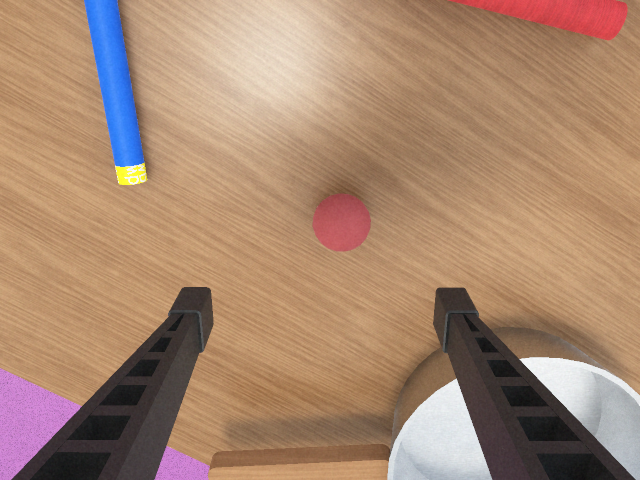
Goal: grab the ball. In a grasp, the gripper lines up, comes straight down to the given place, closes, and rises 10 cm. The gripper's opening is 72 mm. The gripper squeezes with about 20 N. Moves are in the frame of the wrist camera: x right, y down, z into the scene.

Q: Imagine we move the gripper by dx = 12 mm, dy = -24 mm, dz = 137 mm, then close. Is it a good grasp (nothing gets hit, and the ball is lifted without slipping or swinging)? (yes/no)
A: yes
